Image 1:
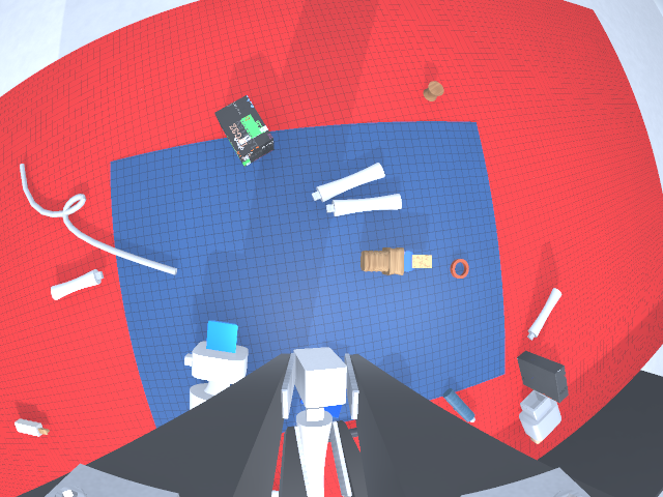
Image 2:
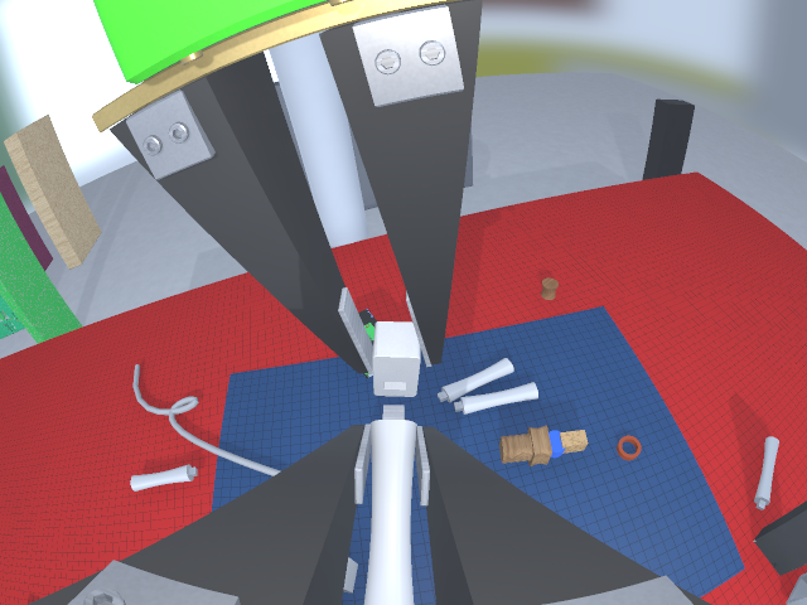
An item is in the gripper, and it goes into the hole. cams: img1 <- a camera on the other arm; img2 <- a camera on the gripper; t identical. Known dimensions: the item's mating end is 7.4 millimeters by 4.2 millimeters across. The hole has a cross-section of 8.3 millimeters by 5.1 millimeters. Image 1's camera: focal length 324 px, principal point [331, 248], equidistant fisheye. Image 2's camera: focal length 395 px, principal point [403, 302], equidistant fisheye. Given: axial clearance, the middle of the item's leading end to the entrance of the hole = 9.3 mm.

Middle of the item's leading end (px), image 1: [314, 406]
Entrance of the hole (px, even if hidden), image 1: [314, 387]
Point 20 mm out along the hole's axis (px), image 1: [314, 426]
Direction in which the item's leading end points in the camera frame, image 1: [0.06, -0.98, -0.17]
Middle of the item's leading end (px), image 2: [394, 407]
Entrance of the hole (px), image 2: [394, 385]
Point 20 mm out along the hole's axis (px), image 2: [393, 433]
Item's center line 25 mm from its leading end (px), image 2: [392, 475]
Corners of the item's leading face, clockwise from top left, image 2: [383, 404], [404, 405], [404, 409], [384, 409]
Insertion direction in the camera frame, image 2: [0.01, -0.70, 0.72]
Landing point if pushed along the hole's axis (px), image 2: [394, 385]
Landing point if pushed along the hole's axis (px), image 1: [314, 388]
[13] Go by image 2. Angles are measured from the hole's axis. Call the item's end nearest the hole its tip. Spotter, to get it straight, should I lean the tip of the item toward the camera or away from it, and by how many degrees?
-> Away from the camera, 9°
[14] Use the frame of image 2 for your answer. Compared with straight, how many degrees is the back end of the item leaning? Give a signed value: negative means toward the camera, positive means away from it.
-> +9°
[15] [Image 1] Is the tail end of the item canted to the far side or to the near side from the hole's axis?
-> Far side
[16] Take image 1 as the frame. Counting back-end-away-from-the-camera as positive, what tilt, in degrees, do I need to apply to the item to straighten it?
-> -9 degrees
